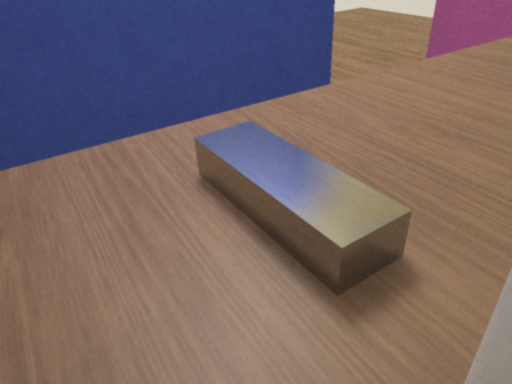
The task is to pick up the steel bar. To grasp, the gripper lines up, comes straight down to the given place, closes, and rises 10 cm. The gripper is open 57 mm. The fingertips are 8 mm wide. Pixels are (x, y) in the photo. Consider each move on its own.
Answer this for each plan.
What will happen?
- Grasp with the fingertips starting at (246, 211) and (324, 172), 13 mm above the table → It's held firmly, and lifts cleanly.
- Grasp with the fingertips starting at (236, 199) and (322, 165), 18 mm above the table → It's held firmly, and lifts cleanly.
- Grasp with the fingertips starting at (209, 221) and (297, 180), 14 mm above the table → A finger hits the steel bar on the way in.
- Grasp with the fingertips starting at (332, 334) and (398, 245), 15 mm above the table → A finger hits the steel bar on the way in.
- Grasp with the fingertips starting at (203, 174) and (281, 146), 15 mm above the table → It swings in the fingers, since they grip too far from its center of mass.
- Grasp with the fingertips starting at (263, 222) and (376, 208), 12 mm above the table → It swings in the fingers, since they grip too far from its center of mass.
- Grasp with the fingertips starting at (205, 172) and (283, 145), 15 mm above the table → It swings in the fingers, since they grip too far from its center of mass.
